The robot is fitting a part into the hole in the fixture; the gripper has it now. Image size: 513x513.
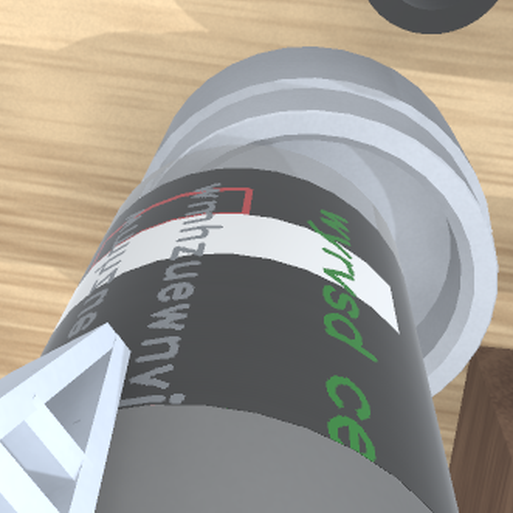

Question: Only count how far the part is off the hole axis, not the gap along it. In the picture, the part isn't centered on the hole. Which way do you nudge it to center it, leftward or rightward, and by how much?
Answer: Rightward, 10.9 mm
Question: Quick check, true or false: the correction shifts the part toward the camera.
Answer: False
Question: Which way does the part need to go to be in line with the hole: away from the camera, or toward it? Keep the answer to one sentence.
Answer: It needs to go away from the camera.
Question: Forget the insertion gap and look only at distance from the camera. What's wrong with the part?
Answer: Too close to the camera.
